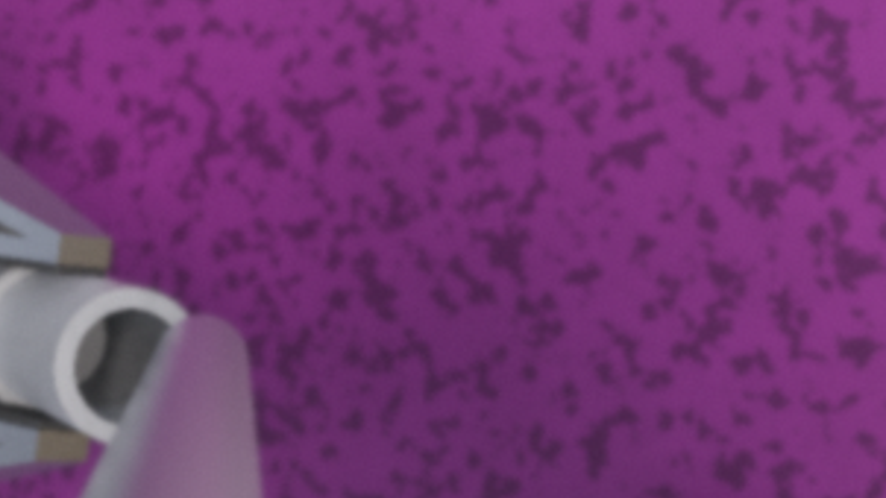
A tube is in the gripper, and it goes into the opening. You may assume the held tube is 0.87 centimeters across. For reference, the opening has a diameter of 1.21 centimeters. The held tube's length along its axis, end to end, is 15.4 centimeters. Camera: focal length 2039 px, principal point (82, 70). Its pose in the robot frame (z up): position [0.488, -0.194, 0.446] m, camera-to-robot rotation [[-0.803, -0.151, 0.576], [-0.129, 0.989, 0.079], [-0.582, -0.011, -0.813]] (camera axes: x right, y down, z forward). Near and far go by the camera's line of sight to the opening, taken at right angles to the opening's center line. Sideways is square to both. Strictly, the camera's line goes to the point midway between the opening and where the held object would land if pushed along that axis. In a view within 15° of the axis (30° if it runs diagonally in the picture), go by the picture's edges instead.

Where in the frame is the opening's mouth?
(130, 367)

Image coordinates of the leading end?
(201, 360)

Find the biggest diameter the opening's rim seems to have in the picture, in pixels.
119 px

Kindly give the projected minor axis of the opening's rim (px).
112 px

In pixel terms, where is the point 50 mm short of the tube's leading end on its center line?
(191, 418)

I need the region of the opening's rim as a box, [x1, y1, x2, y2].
[73, 308, 186, 426]

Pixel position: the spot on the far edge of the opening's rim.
(182, 385)

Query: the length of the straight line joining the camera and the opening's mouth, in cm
21.1 cm

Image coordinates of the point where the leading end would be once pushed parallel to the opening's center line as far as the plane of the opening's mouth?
(141, 340)

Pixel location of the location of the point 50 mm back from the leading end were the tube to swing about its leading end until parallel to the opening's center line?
(433, 438)

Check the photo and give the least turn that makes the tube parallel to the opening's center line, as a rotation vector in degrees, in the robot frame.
[2, -20, -2]

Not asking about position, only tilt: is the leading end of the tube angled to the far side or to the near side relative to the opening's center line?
far side

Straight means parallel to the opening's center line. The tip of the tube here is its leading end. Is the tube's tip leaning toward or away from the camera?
It's leaning away from the camera.

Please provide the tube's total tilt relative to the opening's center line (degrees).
20°
